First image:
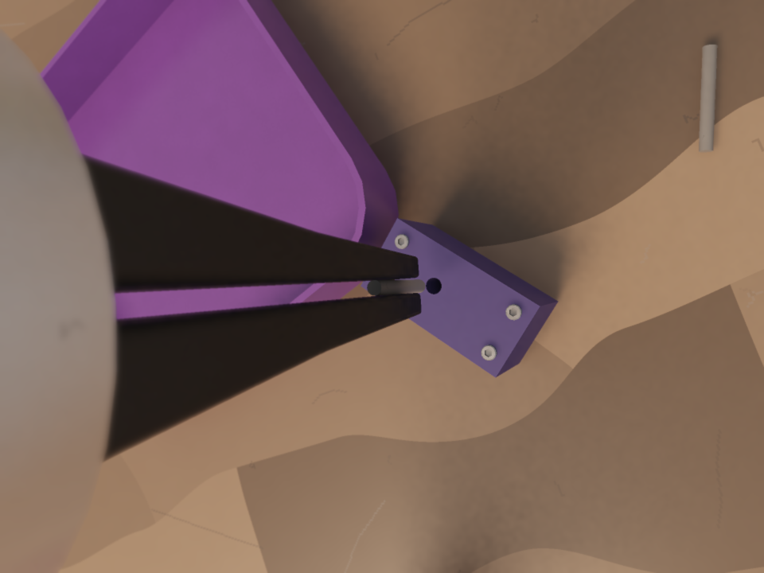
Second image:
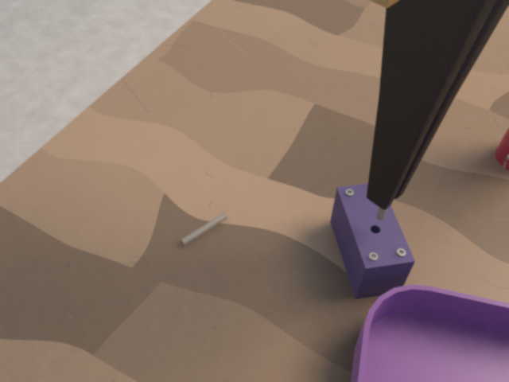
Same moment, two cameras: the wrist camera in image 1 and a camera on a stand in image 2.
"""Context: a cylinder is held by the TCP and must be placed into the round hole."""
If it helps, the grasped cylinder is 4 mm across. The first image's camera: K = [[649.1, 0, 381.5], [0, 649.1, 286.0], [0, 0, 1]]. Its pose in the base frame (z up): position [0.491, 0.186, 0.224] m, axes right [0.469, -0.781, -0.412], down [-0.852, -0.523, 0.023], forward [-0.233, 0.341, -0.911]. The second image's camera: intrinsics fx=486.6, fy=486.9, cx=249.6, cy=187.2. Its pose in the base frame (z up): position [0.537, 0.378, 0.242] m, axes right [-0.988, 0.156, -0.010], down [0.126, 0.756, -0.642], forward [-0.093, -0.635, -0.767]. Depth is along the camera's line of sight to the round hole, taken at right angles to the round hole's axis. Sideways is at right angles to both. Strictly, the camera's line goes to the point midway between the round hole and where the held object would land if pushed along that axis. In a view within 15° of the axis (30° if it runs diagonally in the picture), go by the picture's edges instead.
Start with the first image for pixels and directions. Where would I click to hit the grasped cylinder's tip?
(419, 286)
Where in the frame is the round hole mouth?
(433, 285)
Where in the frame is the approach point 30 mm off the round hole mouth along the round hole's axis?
(396, 288)
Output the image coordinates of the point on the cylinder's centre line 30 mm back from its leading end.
(376, 287)
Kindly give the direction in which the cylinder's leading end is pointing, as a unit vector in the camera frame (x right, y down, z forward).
[0.41, -0.01, 0.91]
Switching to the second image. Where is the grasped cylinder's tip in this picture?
(380, 217)
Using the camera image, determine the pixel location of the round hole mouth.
(375, 229)
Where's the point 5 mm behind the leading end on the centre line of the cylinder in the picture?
(382, 211)
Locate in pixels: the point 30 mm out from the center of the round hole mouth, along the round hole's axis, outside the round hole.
(387, 193)
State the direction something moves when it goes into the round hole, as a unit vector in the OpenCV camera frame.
[0.01, 0.64, 0.77]
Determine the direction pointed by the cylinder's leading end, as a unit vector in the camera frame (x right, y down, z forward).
[0.02, 0.64, 0.77]
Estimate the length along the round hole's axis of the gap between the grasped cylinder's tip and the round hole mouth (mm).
11 mm
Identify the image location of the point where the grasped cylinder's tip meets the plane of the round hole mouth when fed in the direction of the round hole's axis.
(376, 230)
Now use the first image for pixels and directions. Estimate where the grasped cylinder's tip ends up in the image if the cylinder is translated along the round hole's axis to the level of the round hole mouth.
(432, 285)
